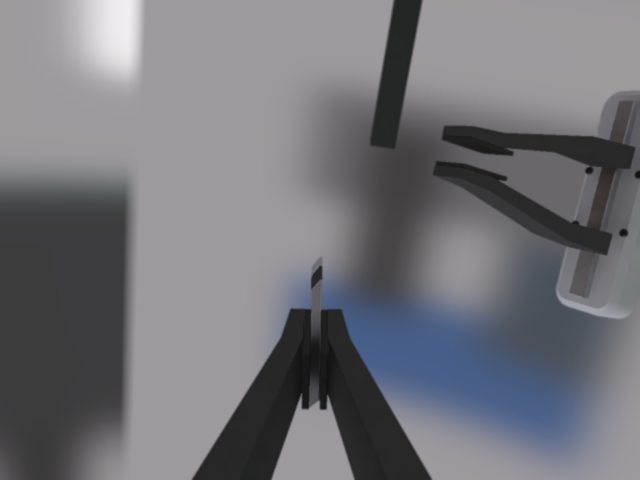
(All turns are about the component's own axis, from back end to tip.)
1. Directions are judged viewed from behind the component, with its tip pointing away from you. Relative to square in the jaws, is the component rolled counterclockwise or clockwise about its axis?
Clockwise
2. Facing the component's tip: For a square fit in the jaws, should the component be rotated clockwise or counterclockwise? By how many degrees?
24° clockwise
